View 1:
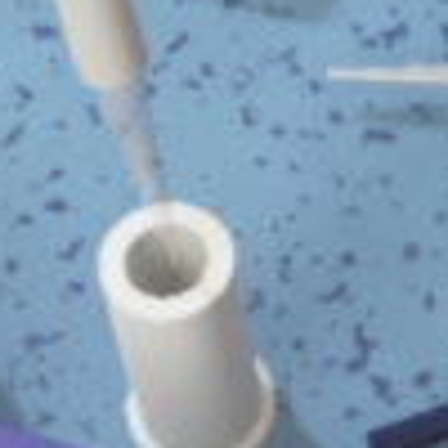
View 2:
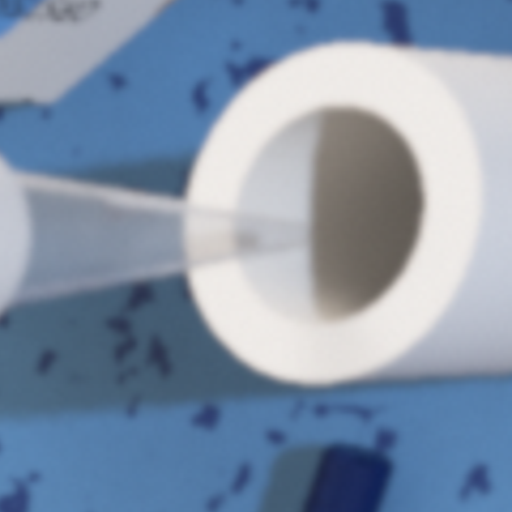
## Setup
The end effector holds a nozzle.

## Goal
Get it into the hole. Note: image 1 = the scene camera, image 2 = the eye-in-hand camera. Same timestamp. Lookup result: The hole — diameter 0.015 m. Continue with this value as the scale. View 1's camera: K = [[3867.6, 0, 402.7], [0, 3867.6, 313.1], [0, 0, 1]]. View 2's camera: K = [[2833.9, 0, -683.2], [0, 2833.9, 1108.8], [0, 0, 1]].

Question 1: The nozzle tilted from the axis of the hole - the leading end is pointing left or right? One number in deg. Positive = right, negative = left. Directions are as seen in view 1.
3
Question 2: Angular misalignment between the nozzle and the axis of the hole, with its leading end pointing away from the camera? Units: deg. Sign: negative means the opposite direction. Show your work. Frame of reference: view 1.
If it were straight, the nozzle would be seen about 31° from end-on
It's seen about 39° from end-on
Its tail end leans 39 - 31 = 8° away from the camera, so its leading end points toward the camera
Answer: -8
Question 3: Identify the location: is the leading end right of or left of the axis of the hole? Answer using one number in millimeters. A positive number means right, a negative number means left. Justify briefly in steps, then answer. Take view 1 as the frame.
Leading end at (175, 258), hole at (166, 261)
Gap along the axis ≈ 1.3 mm
Pushed straight in, it lands at (176, 262)
Its miss has a component of 9.9 px right
Scale that way ≈ 5.86 px/mm
Offset = 9.9 / 5.86 = 1.7 mm
Answer: 1.7
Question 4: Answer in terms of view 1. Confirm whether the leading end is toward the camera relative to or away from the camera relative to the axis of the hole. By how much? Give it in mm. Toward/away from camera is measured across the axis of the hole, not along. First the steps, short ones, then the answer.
View 1: leading end at (175, 258), hole at (166, 261)
View 2: leading end at (298, 234), hole at (326, 215)
Let g be the gap along the axis, d the offset away from view 1's camera, and s the offset to the right in view 1
s ≈ 1.7 mm
In view 1 it looks 0.0 mm out along the axis: 0.51 g + 0.86 d = 0.0
In view 2 it looks 1.8 mm out along the axis: 0.51 g - 0.81 d + 0.29 s = 1.8
Solving: g = 1.3 mm, d = -0.8 mm
Answer: Toward, 0.8 mm
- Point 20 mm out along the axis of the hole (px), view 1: (151, 201)
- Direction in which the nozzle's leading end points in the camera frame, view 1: [0.14, 0.59, 0.79]
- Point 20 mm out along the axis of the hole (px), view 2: (165, 212)
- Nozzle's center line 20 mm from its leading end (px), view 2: (177, 236)
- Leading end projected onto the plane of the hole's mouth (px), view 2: (307, 234)
